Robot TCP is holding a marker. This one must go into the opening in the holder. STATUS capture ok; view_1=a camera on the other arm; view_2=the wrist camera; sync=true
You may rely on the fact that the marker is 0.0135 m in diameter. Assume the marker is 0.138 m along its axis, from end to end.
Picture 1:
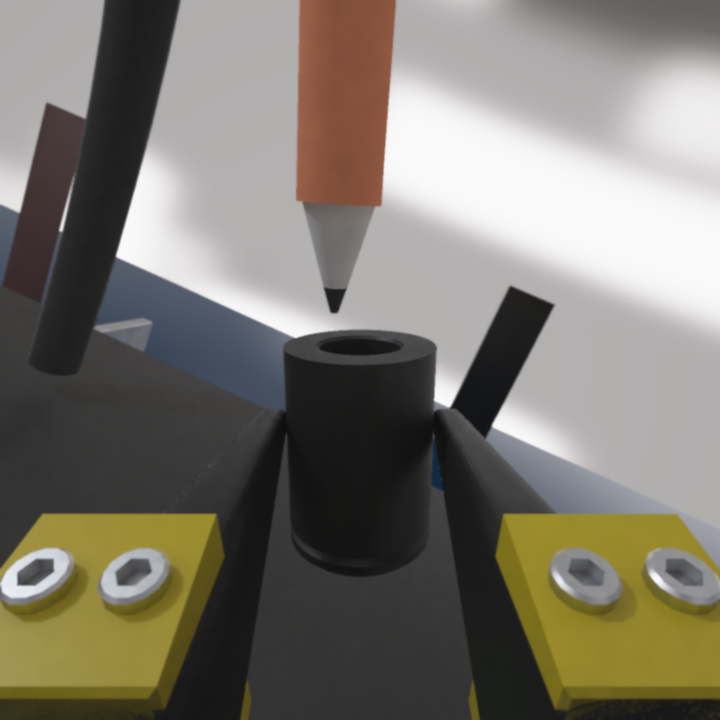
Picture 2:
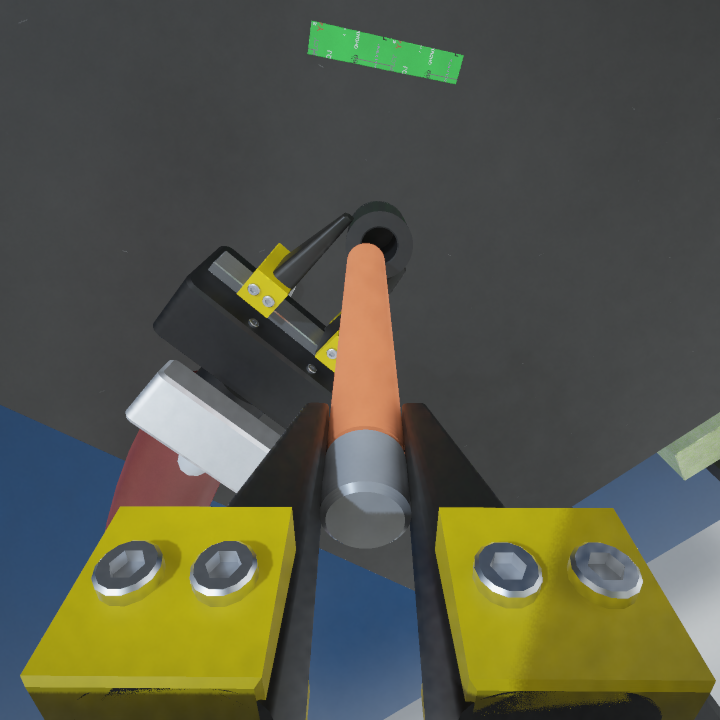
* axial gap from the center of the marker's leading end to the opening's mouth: 6.3 mm
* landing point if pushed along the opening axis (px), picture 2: (365, 244)
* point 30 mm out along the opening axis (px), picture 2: (381, 262)
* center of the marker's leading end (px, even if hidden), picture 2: (365, 247)
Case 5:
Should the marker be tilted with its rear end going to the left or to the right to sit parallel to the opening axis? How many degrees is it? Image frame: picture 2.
0 deg
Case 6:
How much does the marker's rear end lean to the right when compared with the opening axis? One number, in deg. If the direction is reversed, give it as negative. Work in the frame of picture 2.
0
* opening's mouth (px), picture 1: (360, 344)
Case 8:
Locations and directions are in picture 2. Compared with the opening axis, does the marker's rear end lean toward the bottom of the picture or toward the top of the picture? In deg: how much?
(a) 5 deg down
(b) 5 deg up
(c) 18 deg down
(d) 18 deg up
a
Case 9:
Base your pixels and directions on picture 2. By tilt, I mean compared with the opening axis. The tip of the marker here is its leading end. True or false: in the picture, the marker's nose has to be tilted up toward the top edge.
False
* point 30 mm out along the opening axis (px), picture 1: (360, 166)
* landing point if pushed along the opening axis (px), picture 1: (334, 348)
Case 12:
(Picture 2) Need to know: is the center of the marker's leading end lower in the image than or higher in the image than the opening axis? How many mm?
higher, 0.6 mm
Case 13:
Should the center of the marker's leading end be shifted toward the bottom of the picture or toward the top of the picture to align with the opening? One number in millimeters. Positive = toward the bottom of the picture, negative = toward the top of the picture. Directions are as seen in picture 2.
0.6
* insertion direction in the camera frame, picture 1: [0.00, 0.97, 0.26]
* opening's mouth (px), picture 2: (379, 246)
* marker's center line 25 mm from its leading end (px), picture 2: (365, 268)
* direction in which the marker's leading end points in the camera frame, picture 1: [-0.06, 0.94, 0.32]
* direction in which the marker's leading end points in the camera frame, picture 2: [0.01, -0.49, 0.87]
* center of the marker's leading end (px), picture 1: (334, 312)
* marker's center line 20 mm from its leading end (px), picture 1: (339, 188)
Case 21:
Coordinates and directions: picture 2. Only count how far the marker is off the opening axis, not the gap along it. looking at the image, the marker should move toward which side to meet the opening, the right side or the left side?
the right side
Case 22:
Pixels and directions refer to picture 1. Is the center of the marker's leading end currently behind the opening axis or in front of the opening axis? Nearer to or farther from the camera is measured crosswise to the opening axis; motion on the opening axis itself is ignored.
in front
